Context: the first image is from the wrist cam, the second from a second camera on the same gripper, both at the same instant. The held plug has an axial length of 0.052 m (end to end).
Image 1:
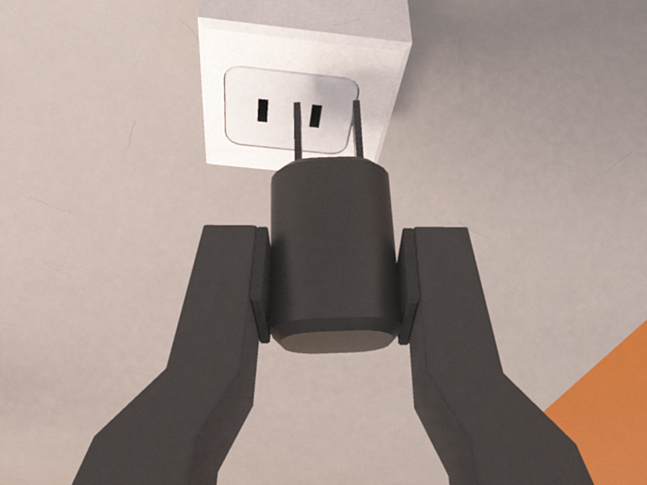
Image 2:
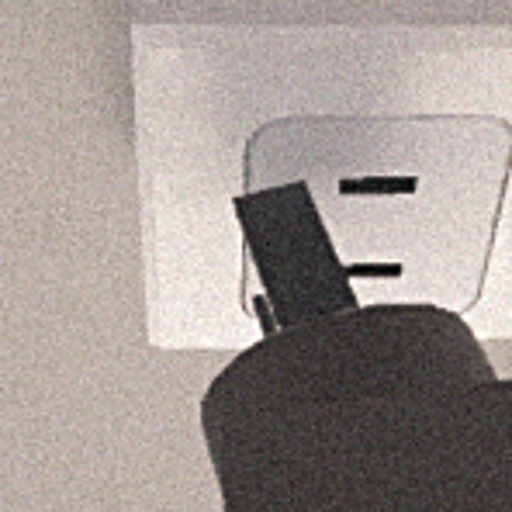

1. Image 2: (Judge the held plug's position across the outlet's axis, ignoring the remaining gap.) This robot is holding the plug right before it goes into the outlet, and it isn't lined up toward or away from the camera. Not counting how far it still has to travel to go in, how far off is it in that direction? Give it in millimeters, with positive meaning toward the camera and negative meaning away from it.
+9.2 mm
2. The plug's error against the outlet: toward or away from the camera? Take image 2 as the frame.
Toward
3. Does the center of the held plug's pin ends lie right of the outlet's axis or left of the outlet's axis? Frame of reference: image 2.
left
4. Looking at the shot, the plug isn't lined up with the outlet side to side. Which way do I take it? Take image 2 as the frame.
Right
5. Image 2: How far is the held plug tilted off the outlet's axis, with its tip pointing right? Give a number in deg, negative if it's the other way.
-12
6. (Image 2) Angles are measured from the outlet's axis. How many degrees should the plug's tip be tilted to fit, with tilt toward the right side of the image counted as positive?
12°
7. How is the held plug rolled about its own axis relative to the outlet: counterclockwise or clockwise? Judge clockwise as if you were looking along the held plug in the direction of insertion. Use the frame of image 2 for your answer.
counterclockwise
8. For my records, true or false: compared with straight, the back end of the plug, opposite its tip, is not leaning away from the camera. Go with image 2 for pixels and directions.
True
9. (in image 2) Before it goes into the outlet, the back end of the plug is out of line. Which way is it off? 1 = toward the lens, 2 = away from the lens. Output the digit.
1
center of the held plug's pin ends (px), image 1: (326, 108)
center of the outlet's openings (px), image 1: (289, 113)
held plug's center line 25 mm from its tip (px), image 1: (331, 211)
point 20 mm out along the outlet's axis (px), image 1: (284, 175)
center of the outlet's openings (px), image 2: (372, 230)
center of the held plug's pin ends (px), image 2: (276, 243)
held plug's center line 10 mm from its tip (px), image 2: (308, 326)
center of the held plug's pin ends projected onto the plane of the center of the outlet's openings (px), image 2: (271, 176)
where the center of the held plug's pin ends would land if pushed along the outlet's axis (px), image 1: (327, 84)
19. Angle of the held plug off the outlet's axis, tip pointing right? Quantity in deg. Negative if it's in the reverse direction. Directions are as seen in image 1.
-4
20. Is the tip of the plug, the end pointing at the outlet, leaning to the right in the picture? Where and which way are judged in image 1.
No
